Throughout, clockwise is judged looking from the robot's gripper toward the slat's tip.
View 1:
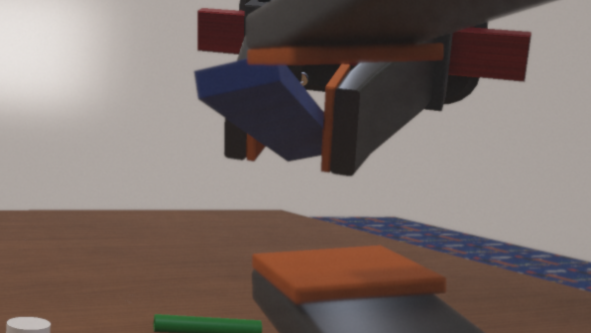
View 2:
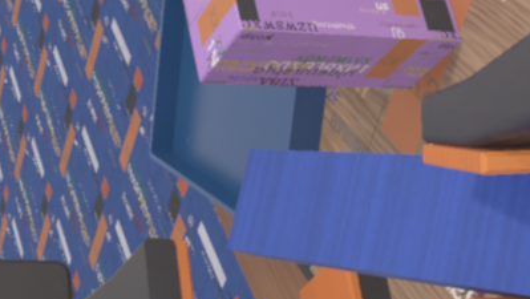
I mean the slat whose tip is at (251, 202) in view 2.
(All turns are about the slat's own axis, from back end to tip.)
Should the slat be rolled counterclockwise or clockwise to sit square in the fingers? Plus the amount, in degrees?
Counterclockwise, 19 degrees
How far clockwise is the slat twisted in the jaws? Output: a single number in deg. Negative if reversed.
19
